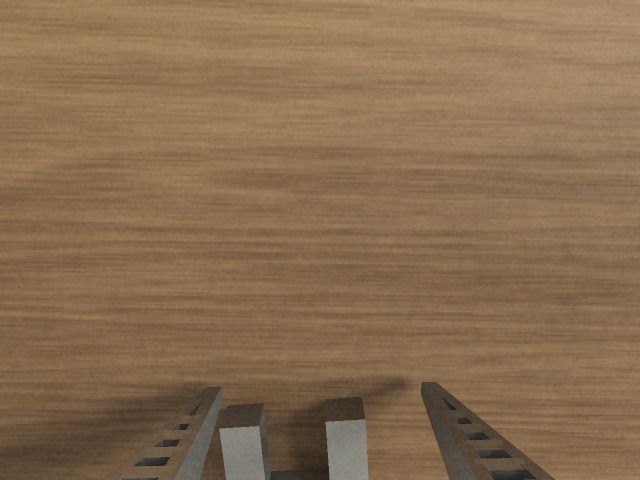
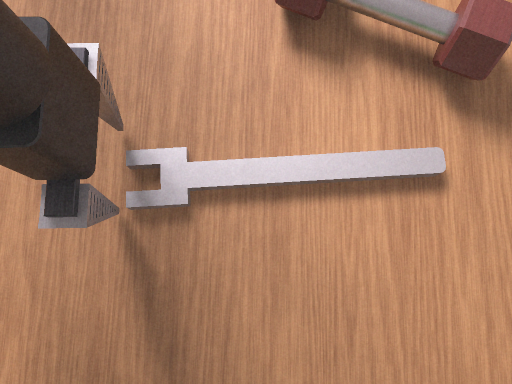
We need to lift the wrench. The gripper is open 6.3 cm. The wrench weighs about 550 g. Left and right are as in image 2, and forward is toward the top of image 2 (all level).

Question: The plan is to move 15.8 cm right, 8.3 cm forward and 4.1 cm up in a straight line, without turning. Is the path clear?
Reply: No.
